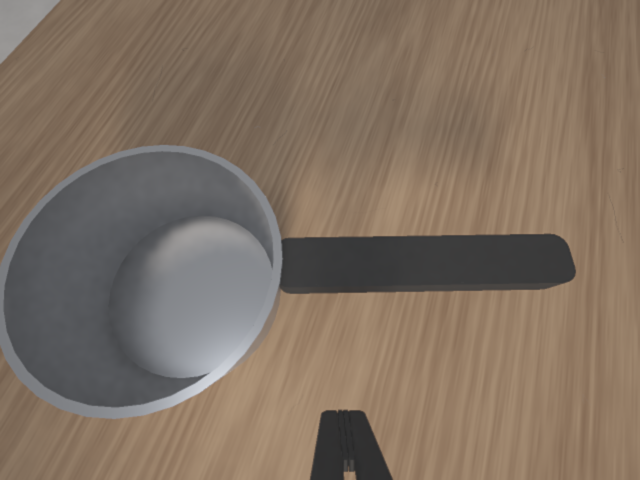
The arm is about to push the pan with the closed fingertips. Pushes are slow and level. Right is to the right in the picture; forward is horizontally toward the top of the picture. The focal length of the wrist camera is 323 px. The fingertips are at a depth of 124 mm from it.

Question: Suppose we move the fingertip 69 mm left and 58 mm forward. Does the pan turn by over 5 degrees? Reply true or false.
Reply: false

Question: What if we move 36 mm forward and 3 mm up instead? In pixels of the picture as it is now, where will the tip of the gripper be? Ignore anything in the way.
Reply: (341, 318)

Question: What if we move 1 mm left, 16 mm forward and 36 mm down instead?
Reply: (333, 368)

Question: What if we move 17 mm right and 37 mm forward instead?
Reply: (381, 315)

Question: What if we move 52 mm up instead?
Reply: (359, 449)

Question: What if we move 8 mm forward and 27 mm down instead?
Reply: (338, 387)

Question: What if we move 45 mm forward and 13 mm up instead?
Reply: (342, 292)

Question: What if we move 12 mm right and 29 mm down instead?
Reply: (362, 404)

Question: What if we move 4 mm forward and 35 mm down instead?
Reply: (337, 395)
